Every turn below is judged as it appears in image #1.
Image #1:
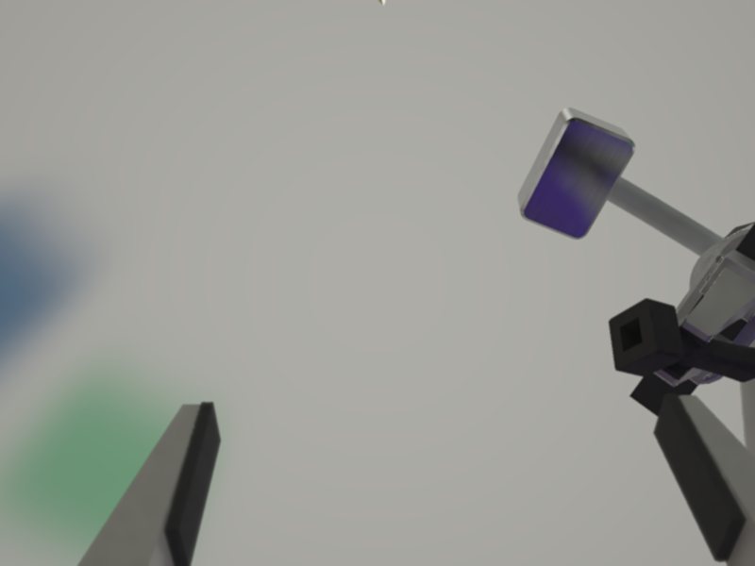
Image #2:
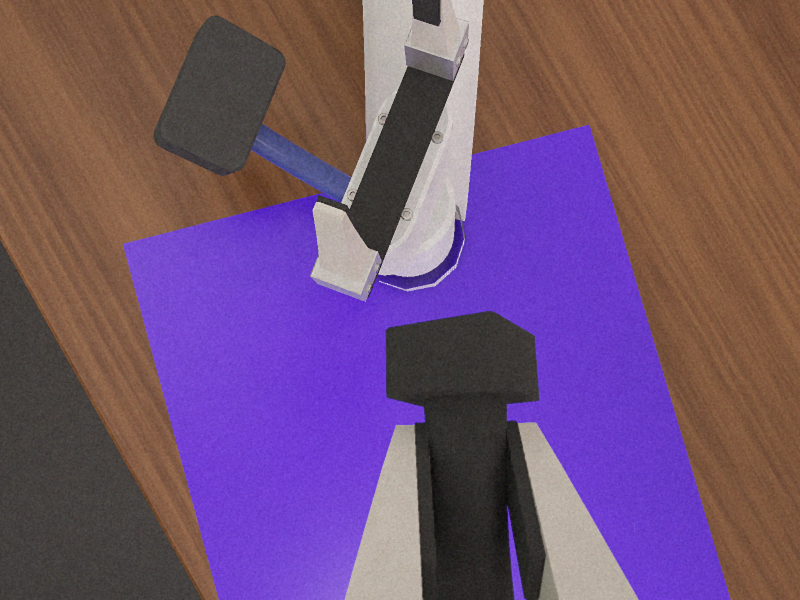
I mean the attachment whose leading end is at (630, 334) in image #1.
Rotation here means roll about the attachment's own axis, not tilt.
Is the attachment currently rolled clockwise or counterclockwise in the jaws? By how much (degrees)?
clockwise, 30°
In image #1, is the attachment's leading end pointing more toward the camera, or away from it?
toward
